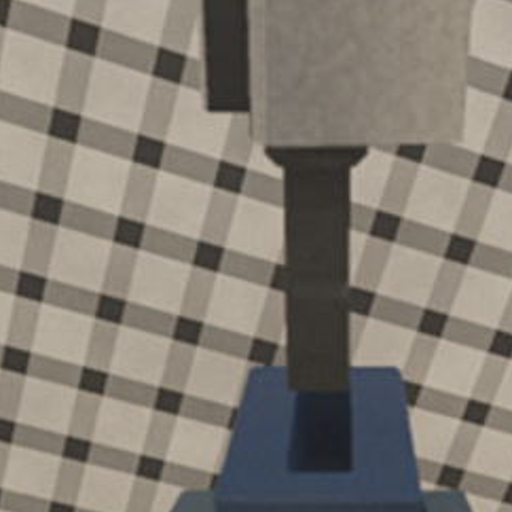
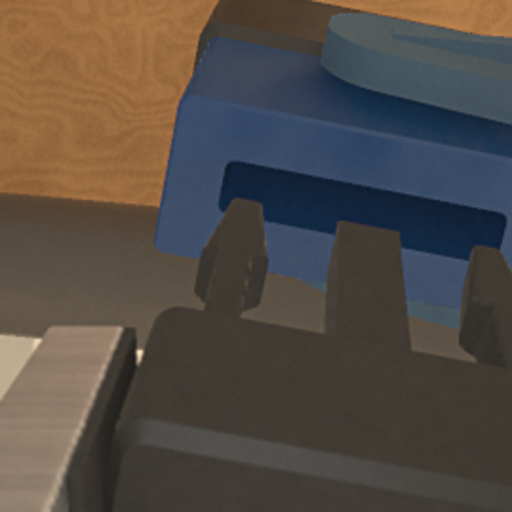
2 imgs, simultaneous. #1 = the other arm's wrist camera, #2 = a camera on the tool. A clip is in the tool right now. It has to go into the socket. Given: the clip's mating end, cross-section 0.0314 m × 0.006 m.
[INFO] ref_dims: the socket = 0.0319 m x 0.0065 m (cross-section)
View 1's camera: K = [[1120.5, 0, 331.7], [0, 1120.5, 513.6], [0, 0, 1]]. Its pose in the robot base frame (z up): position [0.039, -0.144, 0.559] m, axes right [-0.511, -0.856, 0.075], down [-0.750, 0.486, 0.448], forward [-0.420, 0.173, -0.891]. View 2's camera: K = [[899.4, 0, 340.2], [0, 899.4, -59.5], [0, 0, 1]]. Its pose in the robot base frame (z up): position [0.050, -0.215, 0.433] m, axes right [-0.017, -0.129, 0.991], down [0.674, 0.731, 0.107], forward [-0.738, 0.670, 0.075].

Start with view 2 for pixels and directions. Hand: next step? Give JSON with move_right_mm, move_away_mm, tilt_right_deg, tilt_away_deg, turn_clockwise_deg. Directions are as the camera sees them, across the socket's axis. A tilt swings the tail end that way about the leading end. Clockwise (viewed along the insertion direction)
{"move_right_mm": 0.1, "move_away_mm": -0.1, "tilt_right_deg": 0, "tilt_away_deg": 0, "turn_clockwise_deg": 0}

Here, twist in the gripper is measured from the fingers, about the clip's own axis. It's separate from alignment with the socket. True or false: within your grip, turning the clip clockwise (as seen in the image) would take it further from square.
True

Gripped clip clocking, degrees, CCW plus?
-12°
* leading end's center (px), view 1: (320, 352)
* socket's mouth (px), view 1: (322, 420)
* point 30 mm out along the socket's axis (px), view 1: (320, 128)
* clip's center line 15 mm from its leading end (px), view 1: (320, 206)
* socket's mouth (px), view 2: (362, 213)
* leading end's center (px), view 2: (362, 249)
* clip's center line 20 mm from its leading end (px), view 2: (366, 381)
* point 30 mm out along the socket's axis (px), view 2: (368, 401)
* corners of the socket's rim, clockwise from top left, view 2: (226, 158), (509, 214), (495, 266), (216, 212)
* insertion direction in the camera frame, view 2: [0.01, -0.19, 0.98]
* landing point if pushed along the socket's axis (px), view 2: (361, 213)
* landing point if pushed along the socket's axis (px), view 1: (321, 420)

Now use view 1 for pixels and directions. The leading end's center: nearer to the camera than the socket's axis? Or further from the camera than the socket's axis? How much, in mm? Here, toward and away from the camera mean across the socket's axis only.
0 mm
